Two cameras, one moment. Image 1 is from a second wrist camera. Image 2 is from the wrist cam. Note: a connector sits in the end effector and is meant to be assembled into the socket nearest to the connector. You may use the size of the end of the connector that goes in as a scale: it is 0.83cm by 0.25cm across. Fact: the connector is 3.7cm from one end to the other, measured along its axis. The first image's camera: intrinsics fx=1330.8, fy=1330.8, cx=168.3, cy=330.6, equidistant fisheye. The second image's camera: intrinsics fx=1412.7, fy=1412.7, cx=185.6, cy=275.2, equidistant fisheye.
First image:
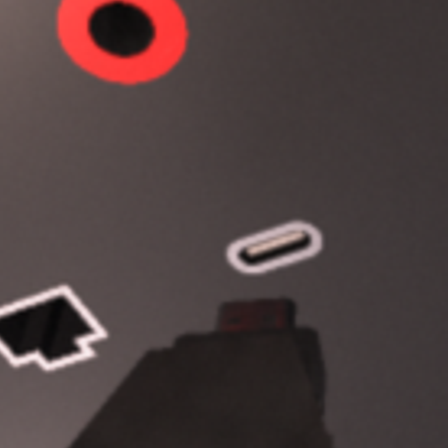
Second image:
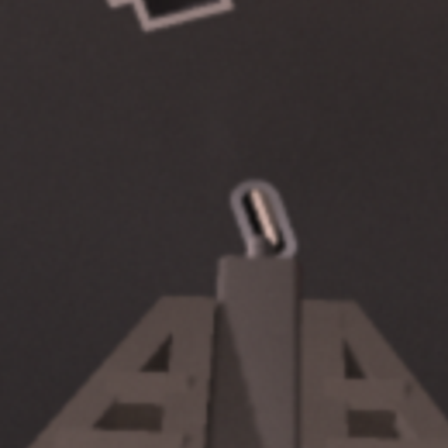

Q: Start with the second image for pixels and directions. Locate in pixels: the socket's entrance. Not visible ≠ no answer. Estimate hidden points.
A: (263, 223)
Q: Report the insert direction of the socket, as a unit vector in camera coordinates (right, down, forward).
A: [0.09, -0.61, 0.79]
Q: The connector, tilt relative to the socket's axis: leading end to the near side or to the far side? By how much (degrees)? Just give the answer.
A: 0.7° to the near side
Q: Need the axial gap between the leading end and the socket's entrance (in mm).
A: 8.9
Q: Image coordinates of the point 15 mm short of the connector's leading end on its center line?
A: (256, 370)
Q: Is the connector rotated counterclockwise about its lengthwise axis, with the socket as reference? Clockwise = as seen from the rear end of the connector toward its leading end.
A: no
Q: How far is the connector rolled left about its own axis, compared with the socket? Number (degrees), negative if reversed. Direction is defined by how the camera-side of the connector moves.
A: -18.1
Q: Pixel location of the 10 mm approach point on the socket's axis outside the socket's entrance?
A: (259, 282)
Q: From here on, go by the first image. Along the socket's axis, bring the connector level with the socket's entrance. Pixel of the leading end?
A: (265, 248)
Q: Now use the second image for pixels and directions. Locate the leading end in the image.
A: (259, 267)
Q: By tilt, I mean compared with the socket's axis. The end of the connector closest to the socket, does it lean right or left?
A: It leans left.
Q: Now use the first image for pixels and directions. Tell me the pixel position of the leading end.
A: (257, 306)
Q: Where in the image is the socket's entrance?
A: (274, 247)
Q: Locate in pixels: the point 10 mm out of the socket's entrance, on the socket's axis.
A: (266, 313)
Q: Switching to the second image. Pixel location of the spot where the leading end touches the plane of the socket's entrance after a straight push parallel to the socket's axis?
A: (264, 215)
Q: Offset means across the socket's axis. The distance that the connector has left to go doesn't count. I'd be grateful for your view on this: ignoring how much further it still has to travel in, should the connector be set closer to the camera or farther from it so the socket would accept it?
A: farther
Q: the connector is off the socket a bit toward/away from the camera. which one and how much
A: toward, 1.0 mm
